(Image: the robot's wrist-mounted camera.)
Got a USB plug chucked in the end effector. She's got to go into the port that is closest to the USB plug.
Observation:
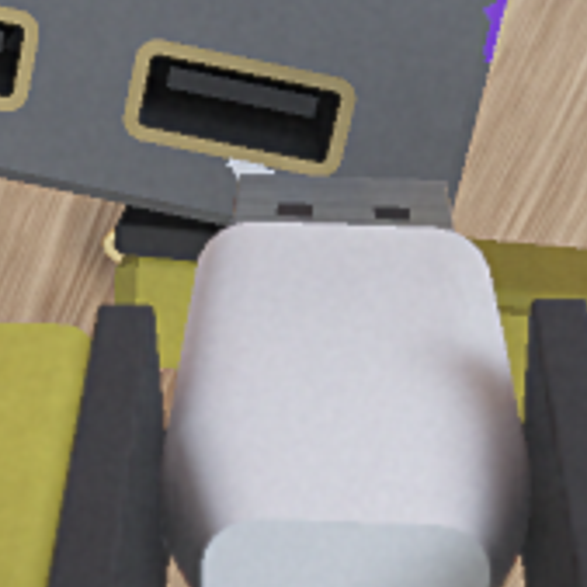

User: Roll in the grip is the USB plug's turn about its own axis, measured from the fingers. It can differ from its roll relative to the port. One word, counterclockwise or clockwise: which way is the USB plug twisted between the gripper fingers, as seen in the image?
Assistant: clockwise
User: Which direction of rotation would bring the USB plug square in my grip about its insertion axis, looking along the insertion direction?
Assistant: Counterclockwise
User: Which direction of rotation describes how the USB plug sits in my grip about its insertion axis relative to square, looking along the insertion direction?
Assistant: Clockwise
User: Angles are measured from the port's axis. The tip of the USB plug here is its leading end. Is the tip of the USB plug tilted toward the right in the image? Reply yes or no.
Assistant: yes
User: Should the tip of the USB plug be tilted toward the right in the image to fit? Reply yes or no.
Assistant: no
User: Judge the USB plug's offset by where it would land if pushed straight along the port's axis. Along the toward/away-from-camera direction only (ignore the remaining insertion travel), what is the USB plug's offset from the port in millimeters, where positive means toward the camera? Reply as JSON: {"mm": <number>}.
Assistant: {"mm": -3.5}
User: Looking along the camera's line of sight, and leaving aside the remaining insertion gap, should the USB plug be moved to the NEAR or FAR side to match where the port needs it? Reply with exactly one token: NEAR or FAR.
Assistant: NEAR
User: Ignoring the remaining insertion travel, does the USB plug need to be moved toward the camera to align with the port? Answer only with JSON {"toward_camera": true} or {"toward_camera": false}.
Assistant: {"toward_camera": true}
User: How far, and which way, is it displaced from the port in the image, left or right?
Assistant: 5.8 mm right
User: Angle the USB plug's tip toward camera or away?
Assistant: away
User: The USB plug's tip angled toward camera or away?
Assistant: toward
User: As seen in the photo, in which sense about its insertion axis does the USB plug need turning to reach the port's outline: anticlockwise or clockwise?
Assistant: clockwise
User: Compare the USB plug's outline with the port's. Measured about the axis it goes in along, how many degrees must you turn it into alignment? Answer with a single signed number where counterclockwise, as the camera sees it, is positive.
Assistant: -11 degrees
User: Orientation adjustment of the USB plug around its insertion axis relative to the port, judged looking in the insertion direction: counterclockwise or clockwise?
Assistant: clockwise
